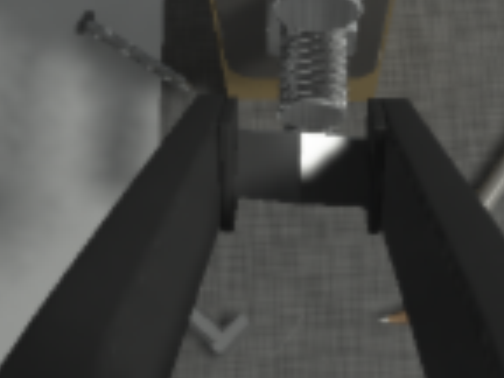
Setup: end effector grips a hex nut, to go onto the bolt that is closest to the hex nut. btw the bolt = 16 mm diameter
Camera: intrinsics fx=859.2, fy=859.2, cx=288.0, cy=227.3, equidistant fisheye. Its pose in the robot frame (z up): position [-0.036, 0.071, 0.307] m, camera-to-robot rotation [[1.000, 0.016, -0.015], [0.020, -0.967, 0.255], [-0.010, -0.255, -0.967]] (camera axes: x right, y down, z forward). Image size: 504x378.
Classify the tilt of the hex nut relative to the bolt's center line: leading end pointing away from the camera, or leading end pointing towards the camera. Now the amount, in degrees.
20° towards
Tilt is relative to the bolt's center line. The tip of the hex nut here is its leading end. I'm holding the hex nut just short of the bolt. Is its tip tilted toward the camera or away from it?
Toward the camera.
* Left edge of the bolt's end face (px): [280, 116]
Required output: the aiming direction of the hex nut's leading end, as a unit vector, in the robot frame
[0.06, 0.94, 0.33]
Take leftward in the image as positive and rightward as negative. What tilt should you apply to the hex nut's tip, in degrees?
4°
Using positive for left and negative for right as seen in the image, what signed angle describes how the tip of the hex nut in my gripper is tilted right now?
-4°
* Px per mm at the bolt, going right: 4.5
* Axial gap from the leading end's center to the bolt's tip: 9.1 mm
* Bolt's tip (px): [312, 116]
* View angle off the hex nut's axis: 89°
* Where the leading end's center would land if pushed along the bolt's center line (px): [305, 93]
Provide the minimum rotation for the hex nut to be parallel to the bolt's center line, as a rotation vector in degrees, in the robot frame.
[-20, 0, 4]
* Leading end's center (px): [304, 134]
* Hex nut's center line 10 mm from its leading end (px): [300, 182]
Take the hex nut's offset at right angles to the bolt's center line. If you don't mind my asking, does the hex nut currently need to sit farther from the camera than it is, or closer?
farther
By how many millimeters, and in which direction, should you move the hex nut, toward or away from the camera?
13.0 mm away from the camera
